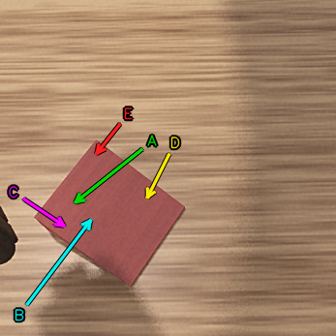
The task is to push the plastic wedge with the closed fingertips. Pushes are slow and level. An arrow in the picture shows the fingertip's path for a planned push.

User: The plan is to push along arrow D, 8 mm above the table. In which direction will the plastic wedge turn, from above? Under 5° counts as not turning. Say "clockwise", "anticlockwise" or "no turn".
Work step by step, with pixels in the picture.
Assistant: The push goes from [168, 154] to [147, 197].
In the picture, it goes mostly down.
The center of mass is at [103, 207].
The push's line passes right of the center of mass.
Pushing down, right of the center of mass, turns it clockwise.
Answer: clockwise
